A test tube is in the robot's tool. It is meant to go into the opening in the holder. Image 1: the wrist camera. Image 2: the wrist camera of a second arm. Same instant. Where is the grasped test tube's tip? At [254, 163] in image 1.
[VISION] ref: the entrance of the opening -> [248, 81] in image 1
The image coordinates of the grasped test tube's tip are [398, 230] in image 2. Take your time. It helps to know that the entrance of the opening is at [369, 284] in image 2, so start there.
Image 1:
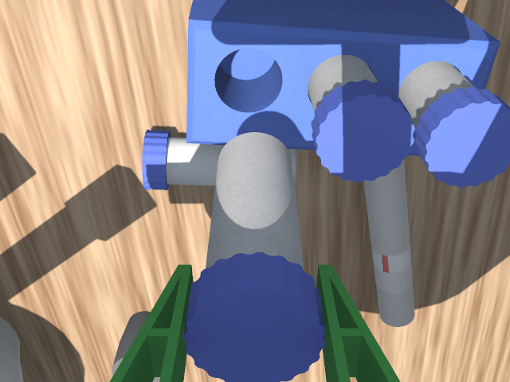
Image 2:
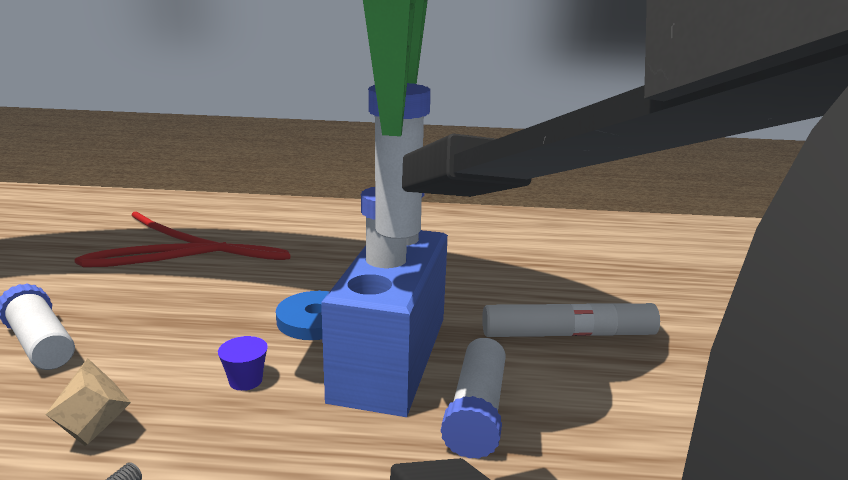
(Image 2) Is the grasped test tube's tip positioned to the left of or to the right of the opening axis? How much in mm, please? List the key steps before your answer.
Tip at [398, 230], opening at [369, 284]
Gap along the axis ≈ 24.6 mm
Pushed straight in, it lands at [397, 285]
Its miss has a component of 27.5 px to the right
Scale that way ≈ 2.42 px/mm
Offset = 27.5 / 2.42 = 11.4 mm
Answer: Right, 11.4 mm
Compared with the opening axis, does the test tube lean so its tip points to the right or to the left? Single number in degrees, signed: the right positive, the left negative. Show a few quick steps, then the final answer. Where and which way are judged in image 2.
Tip at [398, 230]
30 mm back along its center line: [398, 158]
If it were straight, that would be at [399, 157]
The difference has a component of 0.7 px to the left
At about 2.64 px/mm, that's 0.7 / 2.64 = 0.3 mm
Its tail end leans asin(0.3 / 30) = 1° that way, so its tip points to the right
Answer: 1
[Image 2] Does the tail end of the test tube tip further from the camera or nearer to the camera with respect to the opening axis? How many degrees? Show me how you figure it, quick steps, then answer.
Tip at [398, 230]
30 mm back along its center line: [398, 158]
If it were straight, that would be at [399, 157]
The difference has a component of 0.8 px nearer to the camera
At about 0.7 px/mm, that's 0.8 / 0.7 = 1.1 mm
Its tail end leans asin(1.1 / 30) = 2° that way, so its tip points further from the camera
Answer: Nearer, 2 degrees
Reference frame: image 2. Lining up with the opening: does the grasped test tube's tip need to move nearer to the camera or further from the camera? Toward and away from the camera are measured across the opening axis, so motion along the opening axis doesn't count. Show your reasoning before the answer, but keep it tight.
Image 2: tip at [398, 230], opening at [369, 284]
Image 1: tip at [254, 163], opening at [248, 81]
Let g be the gap along the axis, d the offset away from image 2's camera, and s the offset to the right in image 2
s ≈ 11.4 mm
In image 2 it looks 21.2 mm out along the axis: 0.89 g + 0.45 d - 0.01 s = 21.2
In image 1 it looks 0.0 mm across the axis (right is positive): 0.99 d + 0.12 s = 0.0
Solving: g = 24.6 mm, d = -1.4 mm
Answer: Further
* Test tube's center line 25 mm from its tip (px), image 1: [254, 224]
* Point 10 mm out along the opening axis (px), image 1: [249, 96]
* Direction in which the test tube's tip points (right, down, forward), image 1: [0.00, -0.54, 0.84]
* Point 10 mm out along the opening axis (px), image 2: [369, 262]
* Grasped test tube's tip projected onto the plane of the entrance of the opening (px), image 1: [251, 119]
